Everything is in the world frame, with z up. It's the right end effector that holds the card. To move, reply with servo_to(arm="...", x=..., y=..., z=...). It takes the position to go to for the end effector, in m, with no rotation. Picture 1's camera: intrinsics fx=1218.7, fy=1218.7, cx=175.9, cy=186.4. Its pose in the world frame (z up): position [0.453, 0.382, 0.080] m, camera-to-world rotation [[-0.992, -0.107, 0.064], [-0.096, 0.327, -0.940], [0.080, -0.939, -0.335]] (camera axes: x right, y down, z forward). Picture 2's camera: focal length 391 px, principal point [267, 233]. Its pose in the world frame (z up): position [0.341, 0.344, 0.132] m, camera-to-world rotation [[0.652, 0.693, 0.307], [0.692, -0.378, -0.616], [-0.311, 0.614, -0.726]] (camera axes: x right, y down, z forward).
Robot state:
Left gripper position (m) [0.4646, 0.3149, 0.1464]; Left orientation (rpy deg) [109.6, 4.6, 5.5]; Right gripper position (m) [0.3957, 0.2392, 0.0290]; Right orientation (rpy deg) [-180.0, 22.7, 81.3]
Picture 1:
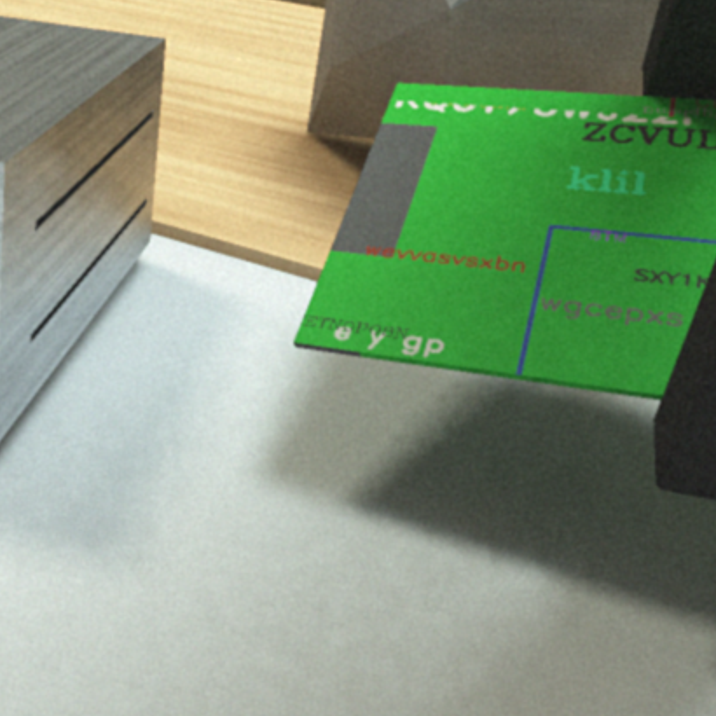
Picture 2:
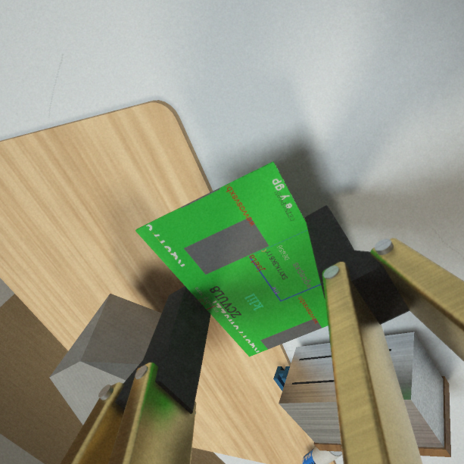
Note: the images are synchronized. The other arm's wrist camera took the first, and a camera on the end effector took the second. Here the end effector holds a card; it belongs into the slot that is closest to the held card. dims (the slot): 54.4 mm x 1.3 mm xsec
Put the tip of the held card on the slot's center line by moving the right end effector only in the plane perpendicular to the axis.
servo_to(arm="right", x=0.3957, y=0.2391, z=0.0289)
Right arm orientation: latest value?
[-180.0, 22.7, 81.3]
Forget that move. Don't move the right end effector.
servo_to(arm="right", x=0.3957, y=0.2392, z=0.0290)
